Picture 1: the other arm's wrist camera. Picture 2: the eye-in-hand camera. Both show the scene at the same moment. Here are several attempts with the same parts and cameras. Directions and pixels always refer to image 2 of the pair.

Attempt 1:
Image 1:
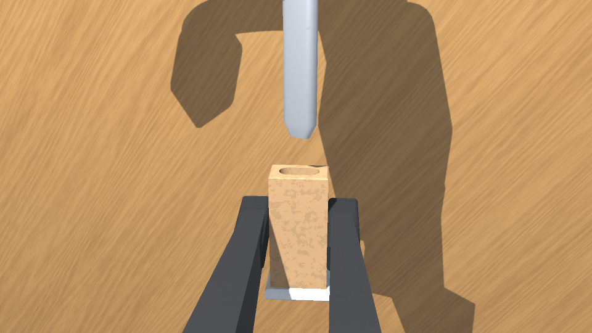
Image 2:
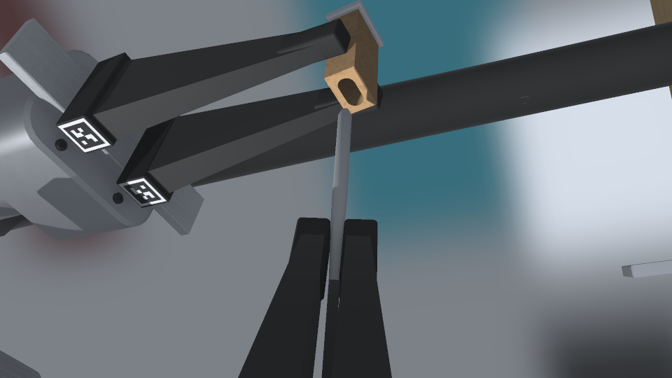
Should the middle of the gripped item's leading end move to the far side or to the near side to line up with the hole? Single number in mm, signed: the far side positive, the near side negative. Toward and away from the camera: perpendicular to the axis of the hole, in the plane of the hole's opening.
-1
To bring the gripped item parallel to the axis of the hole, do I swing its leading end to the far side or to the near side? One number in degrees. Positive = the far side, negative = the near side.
0
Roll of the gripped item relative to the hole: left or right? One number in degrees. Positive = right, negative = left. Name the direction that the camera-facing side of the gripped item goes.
31
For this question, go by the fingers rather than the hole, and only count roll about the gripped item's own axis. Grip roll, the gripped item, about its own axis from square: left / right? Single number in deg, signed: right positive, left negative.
4
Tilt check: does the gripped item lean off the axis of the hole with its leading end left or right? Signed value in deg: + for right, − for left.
0

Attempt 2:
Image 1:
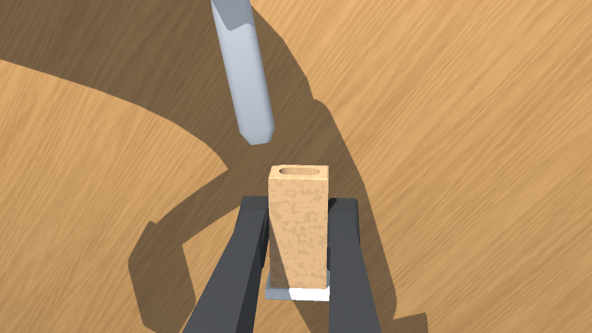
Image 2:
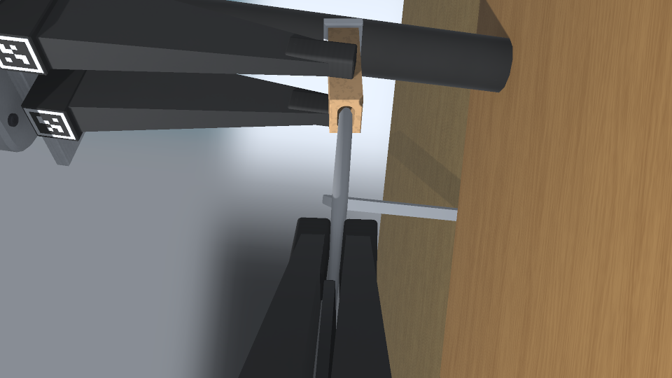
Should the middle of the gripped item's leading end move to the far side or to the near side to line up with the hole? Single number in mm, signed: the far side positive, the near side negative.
11
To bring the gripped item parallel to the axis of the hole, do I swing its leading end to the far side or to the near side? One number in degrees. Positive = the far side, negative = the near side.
-10
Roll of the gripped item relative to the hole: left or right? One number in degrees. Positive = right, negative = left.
-2
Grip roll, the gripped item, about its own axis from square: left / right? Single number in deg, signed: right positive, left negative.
1
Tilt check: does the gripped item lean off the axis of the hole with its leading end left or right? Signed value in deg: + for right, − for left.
4

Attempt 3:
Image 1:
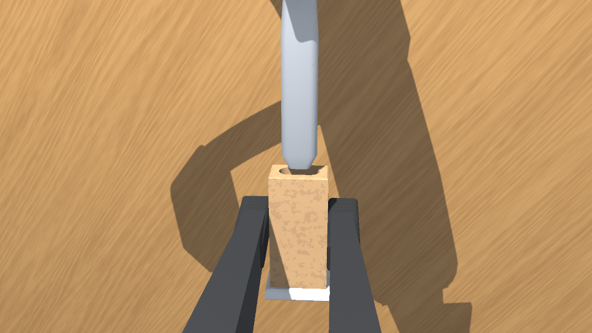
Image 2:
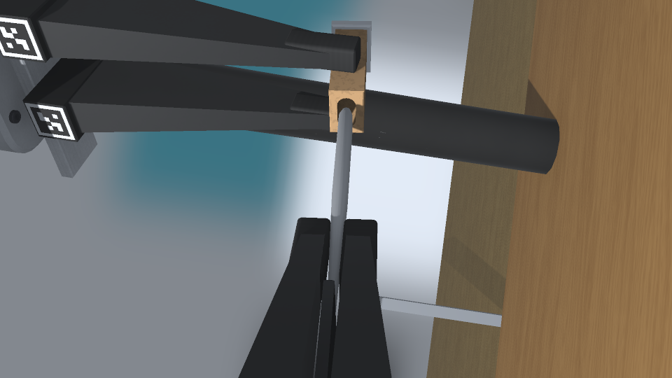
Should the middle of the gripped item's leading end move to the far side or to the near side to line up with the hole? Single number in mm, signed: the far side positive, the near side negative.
0
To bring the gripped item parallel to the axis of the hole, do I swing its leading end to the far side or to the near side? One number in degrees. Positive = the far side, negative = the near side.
0
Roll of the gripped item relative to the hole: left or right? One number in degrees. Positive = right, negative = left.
0
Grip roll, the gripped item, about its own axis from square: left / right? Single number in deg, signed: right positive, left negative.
0
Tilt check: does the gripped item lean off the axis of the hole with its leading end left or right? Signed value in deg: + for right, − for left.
0

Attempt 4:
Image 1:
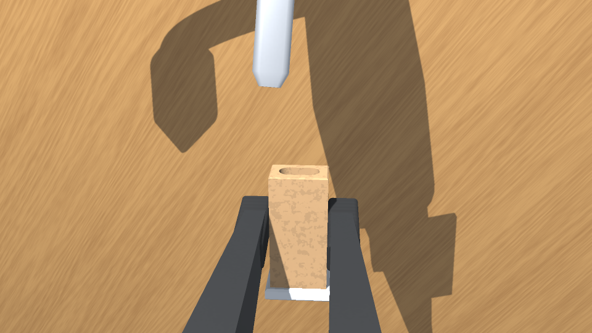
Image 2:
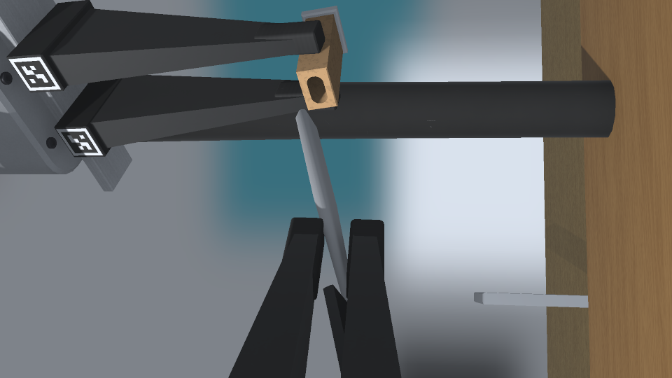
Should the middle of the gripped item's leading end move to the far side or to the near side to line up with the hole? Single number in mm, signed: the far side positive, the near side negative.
8
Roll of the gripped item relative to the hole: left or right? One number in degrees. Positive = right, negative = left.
-11
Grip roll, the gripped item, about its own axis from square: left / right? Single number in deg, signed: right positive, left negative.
-22
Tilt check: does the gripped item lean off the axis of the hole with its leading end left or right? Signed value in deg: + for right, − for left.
-14

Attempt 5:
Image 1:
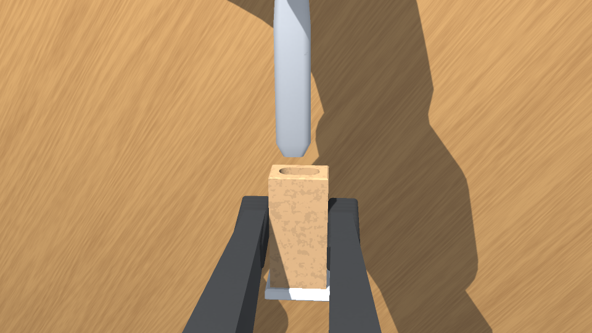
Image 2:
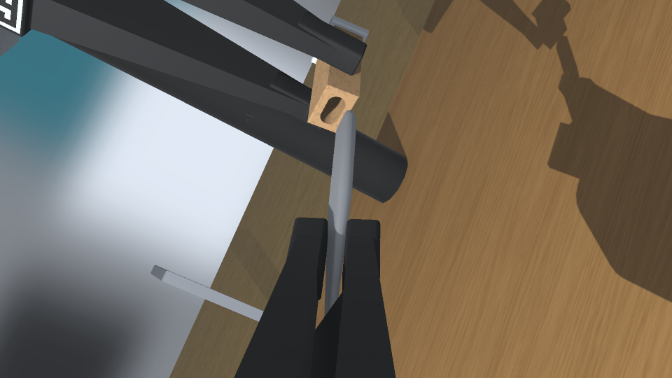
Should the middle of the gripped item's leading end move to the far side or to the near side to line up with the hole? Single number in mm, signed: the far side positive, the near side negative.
0
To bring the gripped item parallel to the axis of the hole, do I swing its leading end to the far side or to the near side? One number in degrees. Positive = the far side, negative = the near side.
-1
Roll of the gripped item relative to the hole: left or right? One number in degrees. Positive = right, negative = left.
-1
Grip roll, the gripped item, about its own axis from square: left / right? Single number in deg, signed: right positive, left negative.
23
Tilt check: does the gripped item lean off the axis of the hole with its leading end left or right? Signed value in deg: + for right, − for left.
0
